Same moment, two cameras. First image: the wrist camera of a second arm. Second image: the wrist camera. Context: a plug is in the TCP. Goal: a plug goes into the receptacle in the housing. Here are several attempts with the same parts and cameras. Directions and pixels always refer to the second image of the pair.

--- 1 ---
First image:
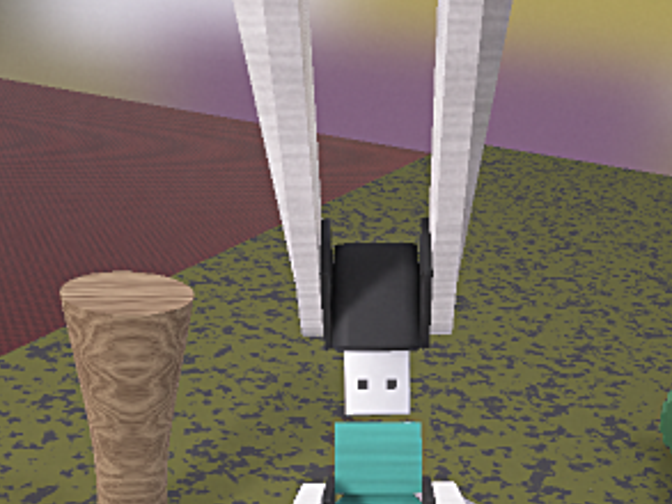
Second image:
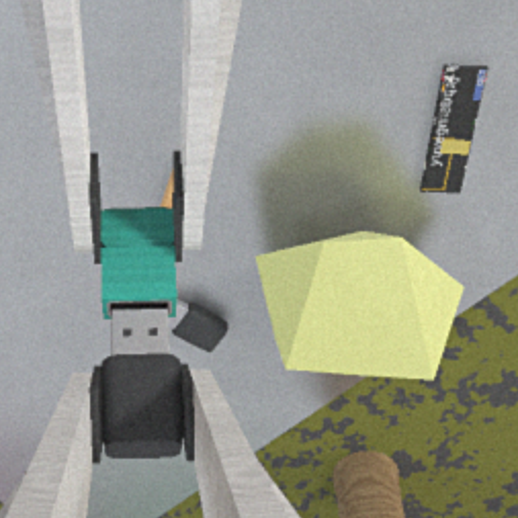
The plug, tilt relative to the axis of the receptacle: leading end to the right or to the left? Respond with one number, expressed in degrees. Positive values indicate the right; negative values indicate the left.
0

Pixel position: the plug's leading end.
[139, 314]

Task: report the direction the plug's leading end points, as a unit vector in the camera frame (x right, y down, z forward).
[-0.02, -0.89, 0.46]

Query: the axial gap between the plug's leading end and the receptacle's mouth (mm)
1.4

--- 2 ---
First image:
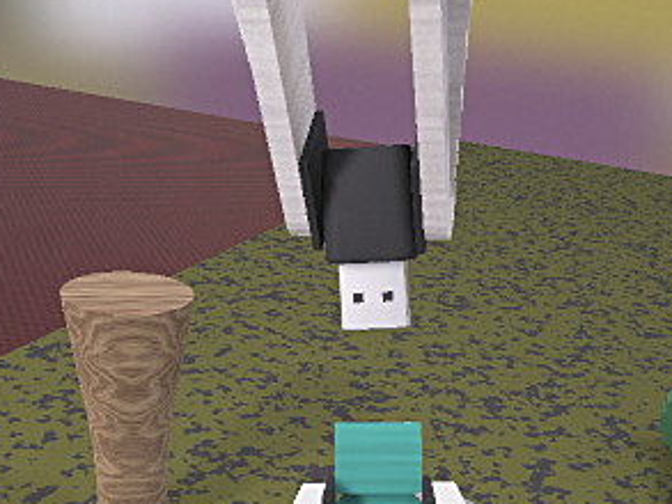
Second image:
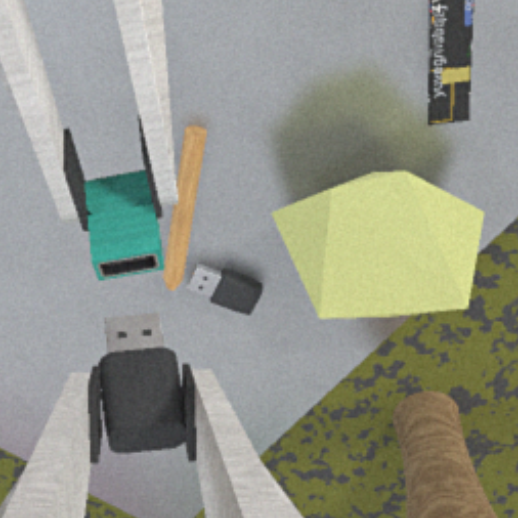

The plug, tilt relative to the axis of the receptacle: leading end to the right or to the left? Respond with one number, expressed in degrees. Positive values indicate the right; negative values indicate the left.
-1

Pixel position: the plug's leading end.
[132, 321]

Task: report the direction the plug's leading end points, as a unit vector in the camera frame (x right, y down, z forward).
[-0.10, -0.76, 0.64]

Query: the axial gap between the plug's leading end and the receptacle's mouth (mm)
17.2

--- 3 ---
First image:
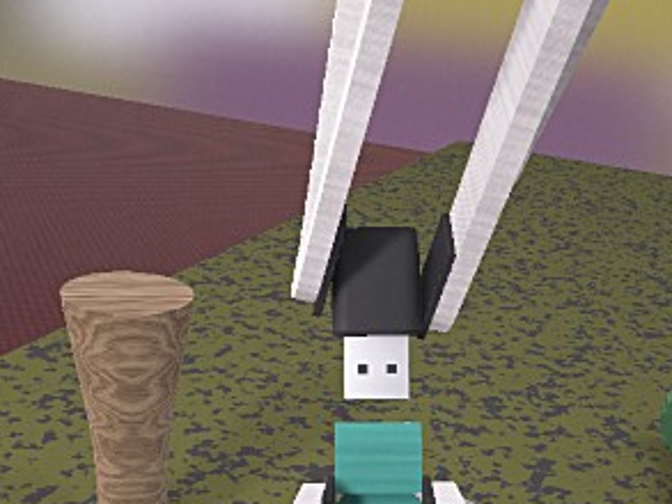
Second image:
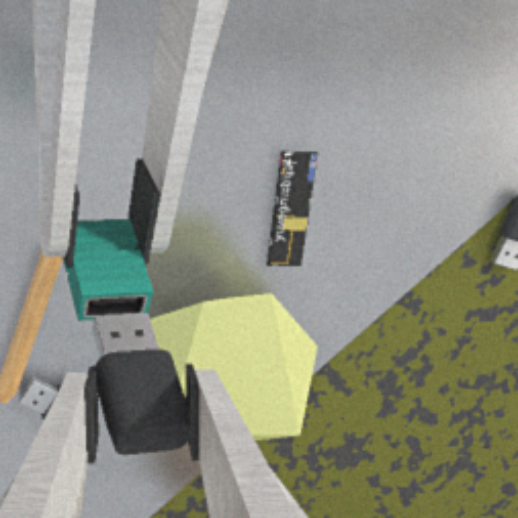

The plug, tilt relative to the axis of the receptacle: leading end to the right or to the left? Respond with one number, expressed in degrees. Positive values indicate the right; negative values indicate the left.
0

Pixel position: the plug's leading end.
[119, 320]

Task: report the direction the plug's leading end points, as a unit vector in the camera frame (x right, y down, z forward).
[-0.23, -0.78, 0.59]

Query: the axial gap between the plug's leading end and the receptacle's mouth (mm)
4.2

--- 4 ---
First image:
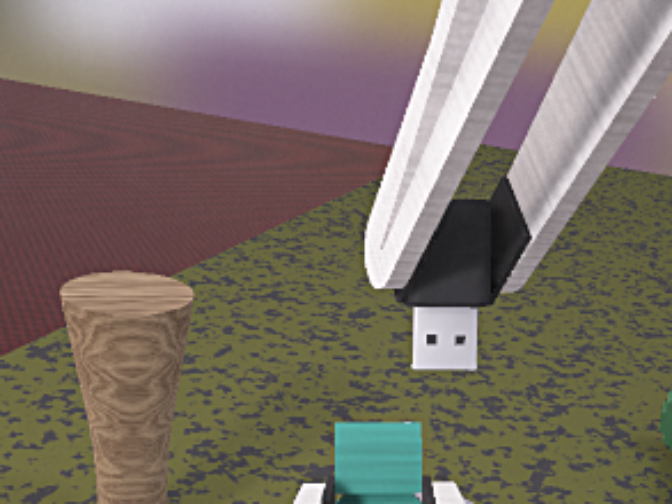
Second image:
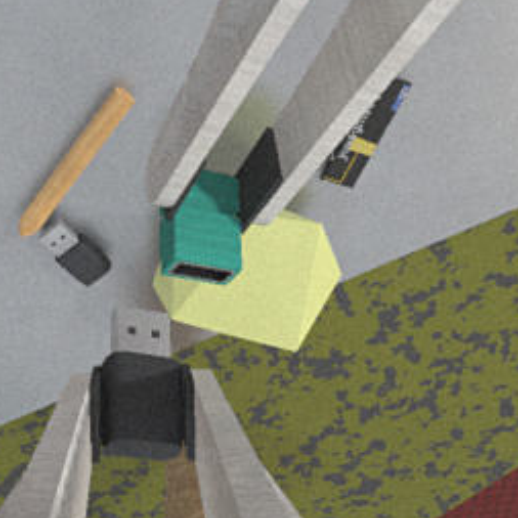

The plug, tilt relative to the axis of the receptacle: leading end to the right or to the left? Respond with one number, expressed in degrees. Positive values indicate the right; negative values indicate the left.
-1

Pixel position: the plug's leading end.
[139, 314]

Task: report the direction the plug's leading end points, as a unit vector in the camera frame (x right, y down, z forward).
[-0.02, -0.89, 0.46]

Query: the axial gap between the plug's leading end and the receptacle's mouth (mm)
10.0

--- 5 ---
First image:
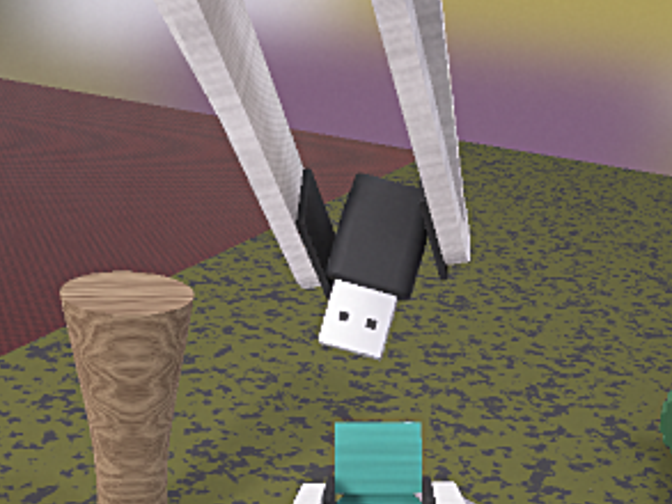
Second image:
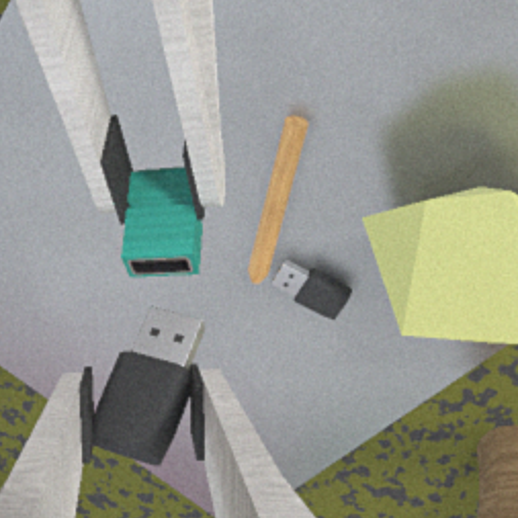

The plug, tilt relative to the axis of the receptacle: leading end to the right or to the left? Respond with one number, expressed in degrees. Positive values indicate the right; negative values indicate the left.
16

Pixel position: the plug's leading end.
[178, 316]

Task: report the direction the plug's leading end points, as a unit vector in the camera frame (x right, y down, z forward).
[0.36, -0.87, 0.34]

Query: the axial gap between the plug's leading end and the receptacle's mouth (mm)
13.3
